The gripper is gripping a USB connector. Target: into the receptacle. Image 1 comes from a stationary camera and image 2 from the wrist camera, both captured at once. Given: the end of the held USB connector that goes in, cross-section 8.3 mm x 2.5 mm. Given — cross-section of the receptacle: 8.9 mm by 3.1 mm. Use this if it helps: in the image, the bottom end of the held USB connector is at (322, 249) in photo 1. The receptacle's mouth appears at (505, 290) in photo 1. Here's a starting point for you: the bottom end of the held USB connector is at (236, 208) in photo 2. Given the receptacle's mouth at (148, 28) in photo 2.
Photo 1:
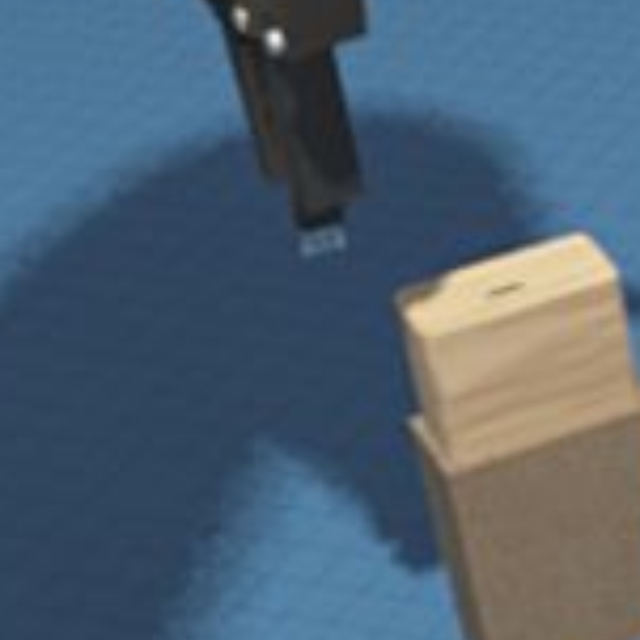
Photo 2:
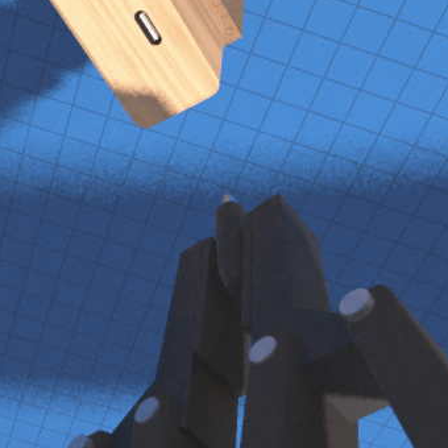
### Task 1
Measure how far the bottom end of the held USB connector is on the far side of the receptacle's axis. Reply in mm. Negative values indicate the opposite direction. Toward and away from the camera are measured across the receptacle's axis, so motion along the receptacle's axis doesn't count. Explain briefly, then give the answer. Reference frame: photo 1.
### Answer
Photo 1: tip at (322, 249), receptacle at (505, 290)
Photo 2: tip at (236, 208), receptacle at (148, 28)
Let g be the gap along the axis, d the offset away from photo 1's camera, and s the offset to the right in photo 1
s ≈ -35.8 mm
In photo 1 it looks 16.2 mm out along the axis: 0.87 g + 0.49 d + 0.01 s = 16.2
In photo 2 it looks 29.5 mm across the axis (right is positive): -0.79 d - 0.61 s = 29.5
Solving: g = 24.5 mm, d = -9.7 mm
Answer: -9.7
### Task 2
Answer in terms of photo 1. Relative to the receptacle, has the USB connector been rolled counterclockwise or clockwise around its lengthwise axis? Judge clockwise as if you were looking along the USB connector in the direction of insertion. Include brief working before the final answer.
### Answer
Across its tip, its midline runs from (304, 255) to (340, 244)
Matched to the receptacle, that would run from (303, 253) to (341, 245)
So it's rolled about 8° counterclockwise
Answer: Counterclockwise
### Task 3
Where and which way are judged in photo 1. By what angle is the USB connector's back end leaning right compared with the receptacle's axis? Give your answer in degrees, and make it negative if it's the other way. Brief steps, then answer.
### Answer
Tip at (322, 249)
10 mm back along its center line: (318, 210)
If it were straight, that would be at (312, 208)
The difference has a component of 6.0 px right
At about 4.9 px/mm, that's 6.0 / 4.9 = 1.2 mm
Its back end leans asin(1.2 / 10) = 7° that way, so its tip points left
Answer: 7
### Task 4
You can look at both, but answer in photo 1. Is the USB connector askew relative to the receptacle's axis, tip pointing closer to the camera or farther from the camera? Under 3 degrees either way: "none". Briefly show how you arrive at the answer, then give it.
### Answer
If it were straight, the USB connector would be seen about 62° from end-on
It's seen about 56° from end-on
Its back end leans 62 - 56 = 6° closer to the camera, so its tip points farther from the camera
Answer: Farther
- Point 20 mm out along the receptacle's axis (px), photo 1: (488, 213)
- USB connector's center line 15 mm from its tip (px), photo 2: (239, 239)
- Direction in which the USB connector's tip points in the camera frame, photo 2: [0.05, -0.44, 0.90]
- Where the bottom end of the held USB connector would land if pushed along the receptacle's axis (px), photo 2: (239, 152)
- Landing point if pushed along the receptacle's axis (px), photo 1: (347, 346)
